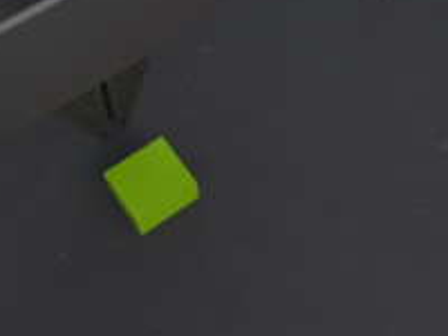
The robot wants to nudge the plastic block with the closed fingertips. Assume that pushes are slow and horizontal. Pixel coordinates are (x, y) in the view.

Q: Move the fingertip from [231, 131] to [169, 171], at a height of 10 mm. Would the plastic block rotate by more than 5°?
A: No

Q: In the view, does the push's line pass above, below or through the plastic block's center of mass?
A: Through it
